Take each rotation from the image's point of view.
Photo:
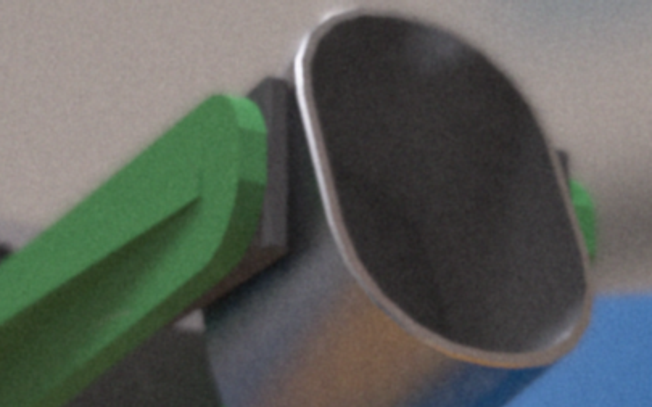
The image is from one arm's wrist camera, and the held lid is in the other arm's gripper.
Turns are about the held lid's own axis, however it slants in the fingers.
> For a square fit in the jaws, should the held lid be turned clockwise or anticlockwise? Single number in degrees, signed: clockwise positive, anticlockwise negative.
4
